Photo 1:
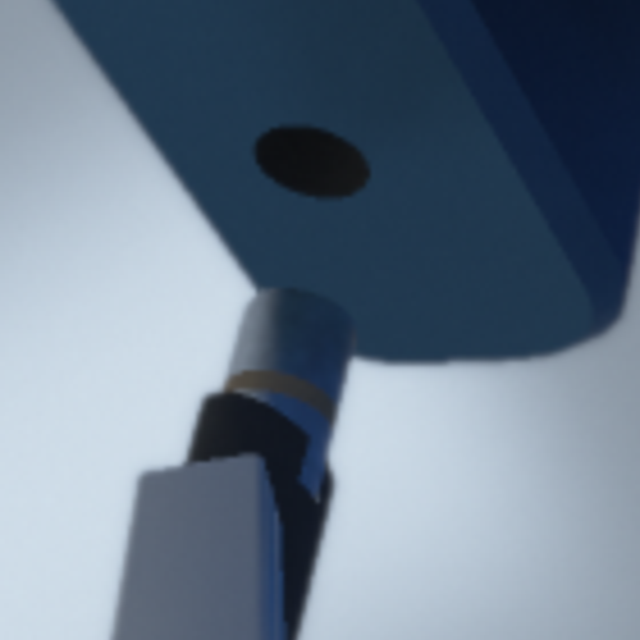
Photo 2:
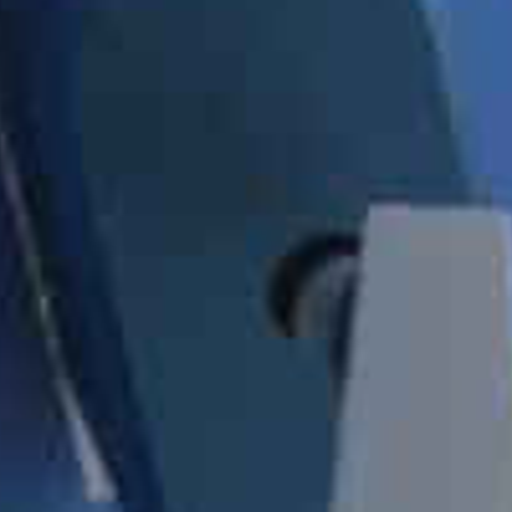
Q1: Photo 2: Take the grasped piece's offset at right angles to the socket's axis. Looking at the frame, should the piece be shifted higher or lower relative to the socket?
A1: Lower
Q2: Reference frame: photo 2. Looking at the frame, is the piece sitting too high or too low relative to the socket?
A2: Too high
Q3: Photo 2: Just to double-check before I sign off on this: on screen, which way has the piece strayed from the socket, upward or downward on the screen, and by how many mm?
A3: Upward, 2.7 mm
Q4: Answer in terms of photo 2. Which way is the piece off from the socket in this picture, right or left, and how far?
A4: Left, 1.1 mm
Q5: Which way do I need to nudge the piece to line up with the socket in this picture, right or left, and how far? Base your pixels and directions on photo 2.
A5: Right, 1.1 mm
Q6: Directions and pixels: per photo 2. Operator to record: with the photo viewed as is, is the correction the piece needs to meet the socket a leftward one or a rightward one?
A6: Rightward
